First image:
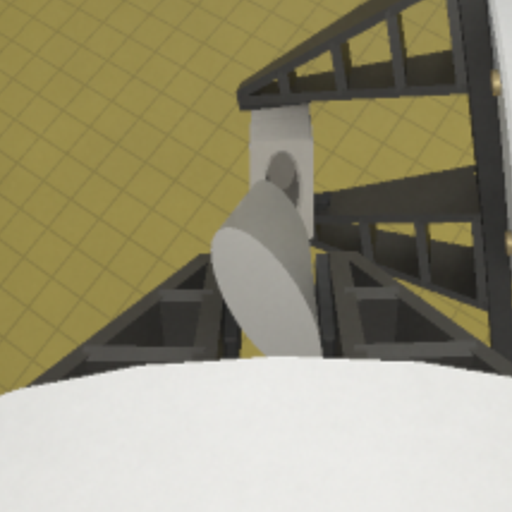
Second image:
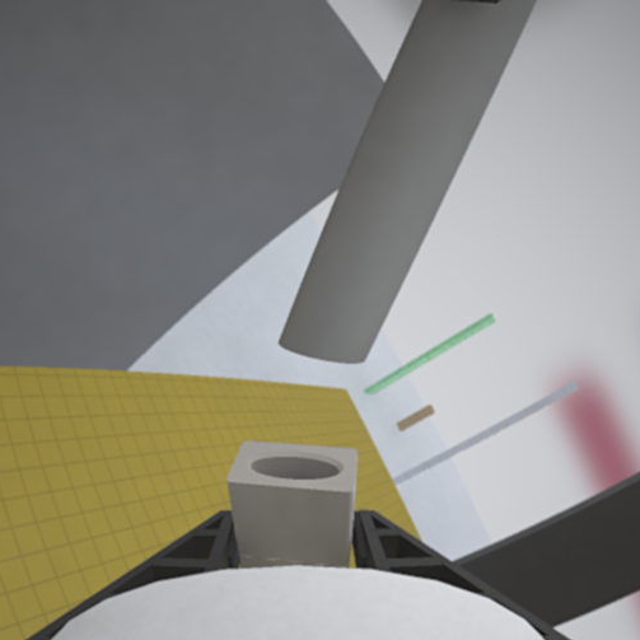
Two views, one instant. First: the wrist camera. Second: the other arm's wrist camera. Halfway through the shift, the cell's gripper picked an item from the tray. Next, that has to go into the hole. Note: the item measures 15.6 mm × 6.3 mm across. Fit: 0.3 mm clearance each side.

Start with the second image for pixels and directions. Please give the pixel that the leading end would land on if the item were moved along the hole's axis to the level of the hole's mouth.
(323,465)
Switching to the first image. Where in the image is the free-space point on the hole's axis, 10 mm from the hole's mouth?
(282,214)
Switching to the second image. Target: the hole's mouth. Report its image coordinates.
(294,464)
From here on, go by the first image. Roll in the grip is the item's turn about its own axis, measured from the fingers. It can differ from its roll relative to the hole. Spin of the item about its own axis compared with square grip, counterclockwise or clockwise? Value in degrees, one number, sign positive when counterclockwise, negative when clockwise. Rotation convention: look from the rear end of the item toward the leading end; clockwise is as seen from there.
+31
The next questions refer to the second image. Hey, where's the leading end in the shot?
(323,351)
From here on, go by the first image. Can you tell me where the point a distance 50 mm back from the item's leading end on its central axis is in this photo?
(274,259)
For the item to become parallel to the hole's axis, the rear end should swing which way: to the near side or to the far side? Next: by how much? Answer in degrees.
Far side, 22 degrees
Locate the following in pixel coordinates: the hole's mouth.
(282,191)
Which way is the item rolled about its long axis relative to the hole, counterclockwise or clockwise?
Counterclockwise
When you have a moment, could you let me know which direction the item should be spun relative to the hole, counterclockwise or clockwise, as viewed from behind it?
Clockwise
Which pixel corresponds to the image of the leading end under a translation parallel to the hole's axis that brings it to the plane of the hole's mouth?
(280,167)
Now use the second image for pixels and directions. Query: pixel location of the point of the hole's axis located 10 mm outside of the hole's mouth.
(292,416)
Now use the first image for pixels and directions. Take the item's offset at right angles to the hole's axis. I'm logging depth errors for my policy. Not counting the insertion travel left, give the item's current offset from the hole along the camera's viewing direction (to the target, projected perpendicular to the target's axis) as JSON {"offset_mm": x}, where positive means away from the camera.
{"offset_mm": -5.2}
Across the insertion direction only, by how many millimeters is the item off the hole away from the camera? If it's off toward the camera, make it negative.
-5.2 mm
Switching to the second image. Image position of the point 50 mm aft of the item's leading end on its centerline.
(462,44)
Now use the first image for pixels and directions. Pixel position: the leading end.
(281,218)
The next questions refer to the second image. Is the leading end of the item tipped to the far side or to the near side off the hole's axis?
Far side
